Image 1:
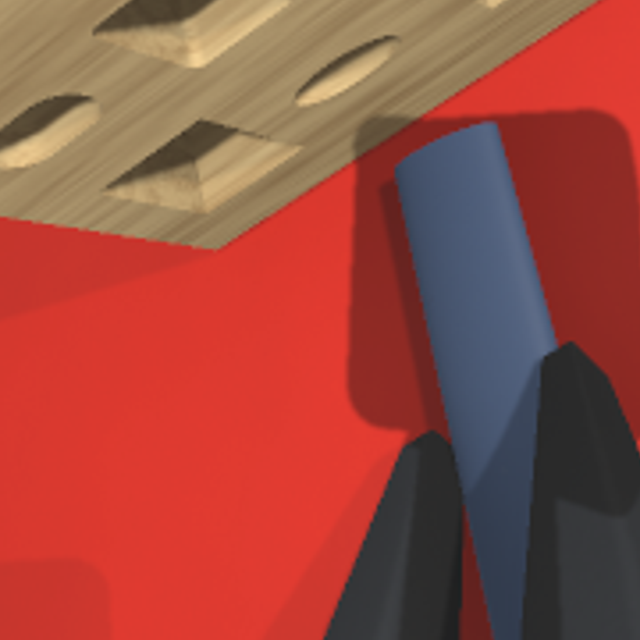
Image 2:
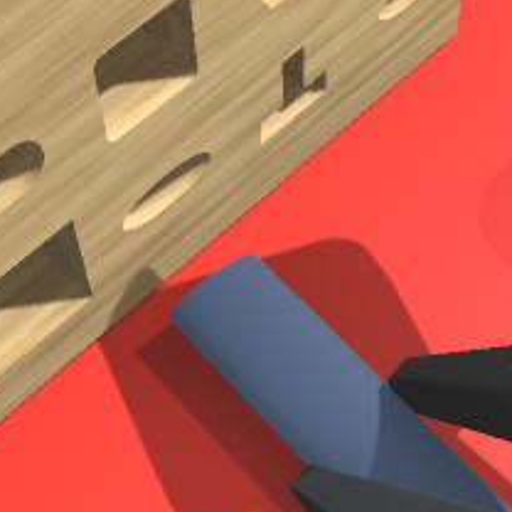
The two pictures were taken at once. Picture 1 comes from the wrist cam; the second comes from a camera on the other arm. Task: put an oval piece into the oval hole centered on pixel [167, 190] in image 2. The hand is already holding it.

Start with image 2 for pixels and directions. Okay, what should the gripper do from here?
Swing the oval piece's back end 5° toward the top of the picture, pivoting on its tip. Move the oval piece 7 mm toward the top of the picture and 18 mm nearer to the camera. Then guide it straight in.
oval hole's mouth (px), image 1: (345, 71)
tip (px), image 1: (444, 148)
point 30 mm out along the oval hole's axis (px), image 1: (406, 278)
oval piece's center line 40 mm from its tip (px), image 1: (515, 440)
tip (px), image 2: (213, 286)
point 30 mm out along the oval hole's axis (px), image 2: (308, 304)
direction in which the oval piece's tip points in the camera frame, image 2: [-0.65, -0.66, 0.38]
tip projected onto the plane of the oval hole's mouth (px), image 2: (179, 258)
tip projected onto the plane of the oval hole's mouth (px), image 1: (428, 100)
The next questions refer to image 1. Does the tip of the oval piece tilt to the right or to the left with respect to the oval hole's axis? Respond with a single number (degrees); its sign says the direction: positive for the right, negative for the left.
5
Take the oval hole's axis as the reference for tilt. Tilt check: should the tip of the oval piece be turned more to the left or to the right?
left
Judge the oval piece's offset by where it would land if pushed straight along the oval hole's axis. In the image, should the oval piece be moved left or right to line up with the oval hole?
Left
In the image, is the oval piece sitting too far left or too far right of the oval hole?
Right
